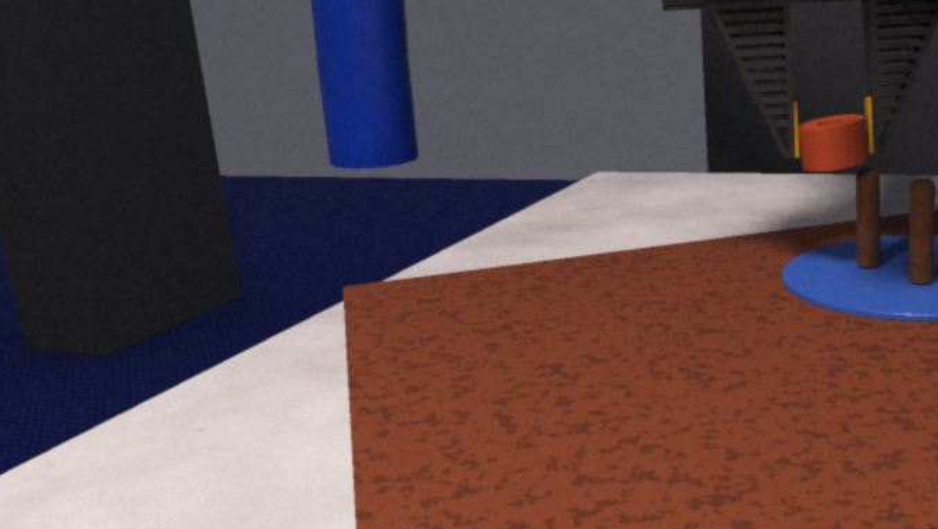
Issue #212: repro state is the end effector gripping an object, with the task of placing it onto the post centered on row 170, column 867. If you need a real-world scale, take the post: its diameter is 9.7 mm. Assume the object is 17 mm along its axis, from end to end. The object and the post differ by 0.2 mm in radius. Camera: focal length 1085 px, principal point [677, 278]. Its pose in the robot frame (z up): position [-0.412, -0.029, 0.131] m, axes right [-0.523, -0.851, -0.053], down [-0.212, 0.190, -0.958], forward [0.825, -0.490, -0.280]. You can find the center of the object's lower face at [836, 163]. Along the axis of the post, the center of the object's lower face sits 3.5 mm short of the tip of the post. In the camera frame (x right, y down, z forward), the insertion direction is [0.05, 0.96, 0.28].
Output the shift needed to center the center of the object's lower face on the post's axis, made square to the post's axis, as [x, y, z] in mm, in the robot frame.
[-6.7, -11.3, 0.0]
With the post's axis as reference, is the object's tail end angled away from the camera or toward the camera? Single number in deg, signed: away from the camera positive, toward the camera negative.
-1.7
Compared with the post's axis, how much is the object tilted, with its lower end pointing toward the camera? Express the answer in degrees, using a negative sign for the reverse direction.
-1.7
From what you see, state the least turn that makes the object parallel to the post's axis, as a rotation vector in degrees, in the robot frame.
[7, -4, 0]
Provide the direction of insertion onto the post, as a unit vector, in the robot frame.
[0.00, 0.00, -1.00]
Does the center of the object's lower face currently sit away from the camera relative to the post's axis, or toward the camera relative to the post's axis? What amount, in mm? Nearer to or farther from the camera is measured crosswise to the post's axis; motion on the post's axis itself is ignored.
Hard to tell from this view: probably between 10.0 mm toward and 3.0 mm away. A closer look or another angle would help.
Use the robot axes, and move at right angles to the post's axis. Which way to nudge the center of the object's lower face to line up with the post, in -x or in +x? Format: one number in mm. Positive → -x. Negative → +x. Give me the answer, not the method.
6.7
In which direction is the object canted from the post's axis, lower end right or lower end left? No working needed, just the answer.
right
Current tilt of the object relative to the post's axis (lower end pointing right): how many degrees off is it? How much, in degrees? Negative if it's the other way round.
7.4
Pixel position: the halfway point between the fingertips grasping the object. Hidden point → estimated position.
[833, 155]
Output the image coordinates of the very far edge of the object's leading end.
[836, 156]
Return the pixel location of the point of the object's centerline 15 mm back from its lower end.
[830, 127]
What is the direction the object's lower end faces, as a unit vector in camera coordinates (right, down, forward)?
[0.18, 0.94, 0.28]
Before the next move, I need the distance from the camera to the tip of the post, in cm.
45.8 cm
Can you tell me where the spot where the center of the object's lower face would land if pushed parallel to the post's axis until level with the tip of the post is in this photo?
[836, 171]
